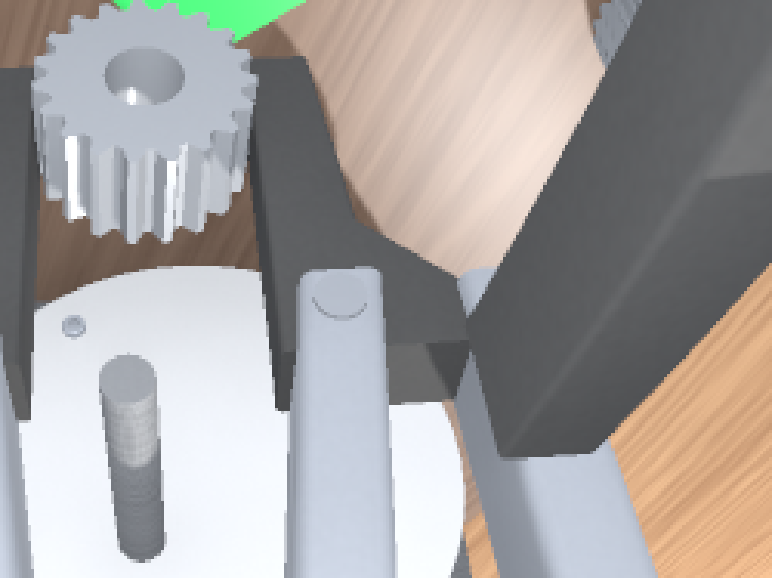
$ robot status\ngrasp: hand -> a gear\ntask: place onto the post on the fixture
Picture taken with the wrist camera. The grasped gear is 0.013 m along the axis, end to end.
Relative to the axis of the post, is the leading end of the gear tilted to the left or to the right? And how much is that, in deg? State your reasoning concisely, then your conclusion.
Leading end at (141, 159)
10 mm back along its center line: (144, 93)
If it were straight, that would be at (138, 89)
The difference has a component of 5.3 px to the right
At about 10.12 px/mm, that's 5.3 / 10.12 = 0.5 mm
Its tail end leans asin(0.5 / 10) = 3° that way, so its leading end points to the left
So: 3° left
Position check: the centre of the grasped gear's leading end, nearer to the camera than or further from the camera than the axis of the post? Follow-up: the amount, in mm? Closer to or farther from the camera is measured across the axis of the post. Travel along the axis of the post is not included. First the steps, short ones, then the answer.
Leading end at (141, 159), post at (127, 378)
Gap along the axis ≈ 38.7 mm
Pushed straight on, it lands at (152, 363)
Its miss has a component of 13.4 px further from the camera
Scale that way ≈ 6.44 px/mm
Offset = 13.4 / 6.44 = 2.1 mm
So: 2.1 mm further
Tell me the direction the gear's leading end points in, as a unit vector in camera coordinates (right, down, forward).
[-0.04, 0.67, 0.75]
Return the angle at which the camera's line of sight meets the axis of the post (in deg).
33
